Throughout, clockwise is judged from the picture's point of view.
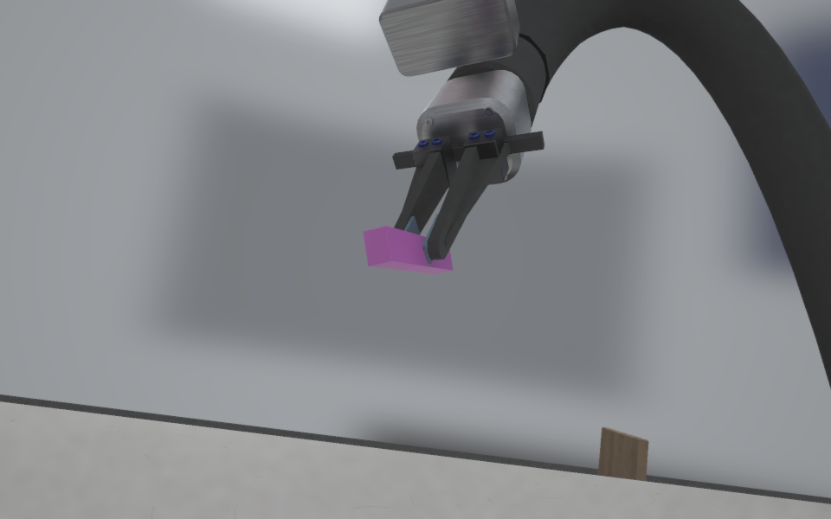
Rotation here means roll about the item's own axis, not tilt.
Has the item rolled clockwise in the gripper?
no
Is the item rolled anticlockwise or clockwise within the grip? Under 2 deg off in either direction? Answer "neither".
anticlockwise
